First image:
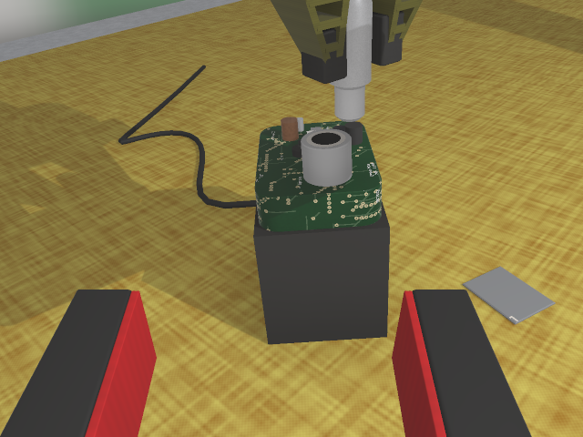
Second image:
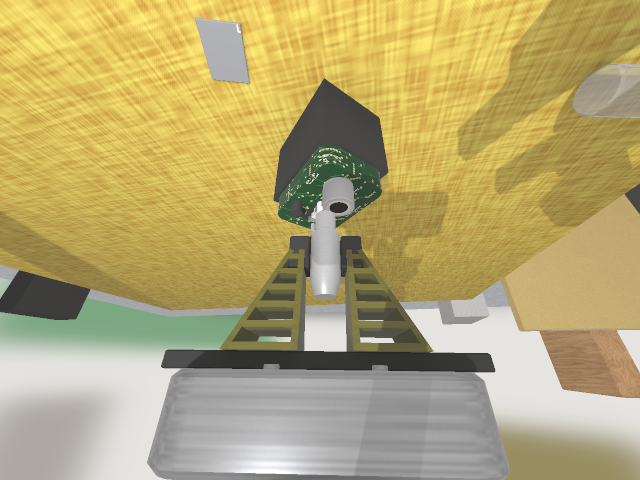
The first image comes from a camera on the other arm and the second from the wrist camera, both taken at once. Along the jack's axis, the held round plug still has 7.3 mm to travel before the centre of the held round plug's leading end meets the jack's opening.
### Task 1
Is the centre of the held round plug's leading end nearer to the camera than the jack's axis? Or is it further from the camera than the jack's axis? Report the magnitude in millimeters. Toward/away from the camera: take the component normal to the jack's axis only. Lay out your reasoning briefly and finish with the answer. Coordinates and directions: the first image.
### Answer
The first image: tip at x=349, y=117, jack at x=326, y=138
The second image: tip at x=325, y=213, jack at x=338, y=207
Let g be the gap along the axis, d the offset away from the first image's camera, and s the offset to the right in the first image
s ≈ 8.9 mm
In the first image it looks 7.0 mm out along the axis: 0.91 g + 0.41 d - 0.01 s = 7.0
In the second image it looks -7.3 mm across the axis (right is positive): -0.67 d - 0.74 s = -7.3
Solving: g = 7.3 mm, d = 1.1 mm
Answer: 1.1 mm further
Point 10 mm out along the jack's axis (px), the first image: x=324, y=113
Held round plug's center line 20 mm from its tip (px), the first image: x=349, y=63
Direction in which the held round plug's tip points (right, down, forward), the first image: [0.06, 0.84, 0.54]
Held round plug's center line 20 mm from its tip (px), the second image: x=325, y=245
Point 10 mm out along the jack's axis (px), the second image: x=339, y=222
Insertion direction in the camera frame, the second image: [0.01, -0.88, 0.47]
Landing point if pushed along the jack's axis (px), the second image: x=325, y=203
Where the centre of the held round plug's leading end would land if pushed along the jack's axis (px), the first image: x=350, y=136
